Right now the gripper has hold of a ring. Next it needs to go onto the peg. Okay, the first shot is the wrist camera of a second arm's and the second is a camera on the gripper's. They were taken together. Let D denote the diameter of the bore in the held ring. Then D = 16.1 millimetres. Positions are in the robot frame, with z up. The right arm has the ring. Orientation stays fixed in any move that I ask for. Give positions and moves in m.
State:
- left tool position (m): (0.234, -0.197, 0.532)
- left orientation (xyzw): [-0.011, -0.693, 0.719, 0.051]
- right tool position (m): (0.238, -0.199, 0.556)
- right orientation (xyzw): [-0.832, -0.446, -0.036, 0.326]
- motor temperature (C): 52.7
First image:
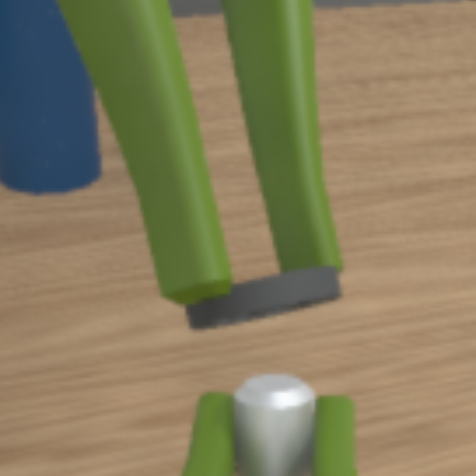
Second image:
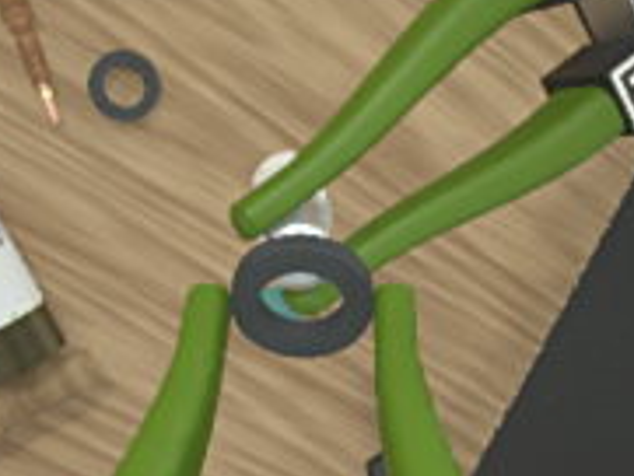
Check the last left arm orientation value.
[-0.011, -0.693, 0.719, 0.051]
